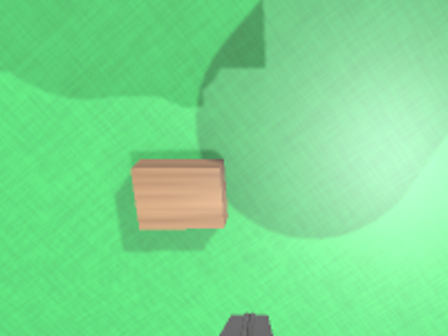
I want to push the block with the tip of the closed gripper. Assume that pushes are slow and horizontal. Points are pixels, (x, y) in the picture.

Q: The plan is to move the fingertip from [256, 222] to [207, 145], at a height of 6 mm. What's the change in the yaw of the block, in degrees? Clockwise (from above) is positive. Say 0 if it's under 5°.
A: -24
